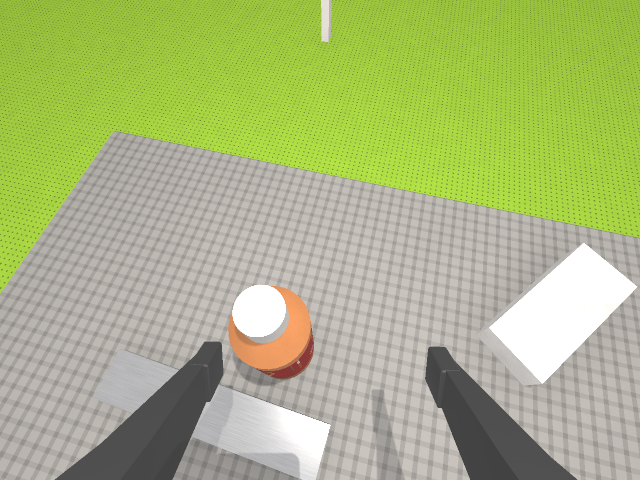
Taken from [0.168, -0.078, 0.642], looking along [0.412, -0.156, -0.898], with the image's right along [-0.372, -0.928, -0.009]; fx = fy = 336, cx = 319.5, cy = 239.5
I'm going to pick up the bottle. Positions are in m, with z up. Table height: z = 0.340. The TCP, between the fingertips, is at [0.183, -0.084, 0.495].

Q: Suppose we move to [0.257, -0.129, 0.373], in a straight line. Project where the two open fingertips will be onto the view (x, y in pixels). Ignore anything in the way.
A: [290, 271] and [389, 273]

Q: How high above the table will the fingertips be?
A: 0.033 m

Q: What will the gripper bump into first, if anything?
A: The bottle

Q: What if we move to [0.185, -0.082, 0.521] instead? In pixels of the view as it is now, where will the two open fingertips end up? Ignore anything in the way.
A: [197, 345] and [439, 351]

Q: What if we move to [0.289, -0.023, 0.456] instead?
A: [101, 239] and [235, 241]
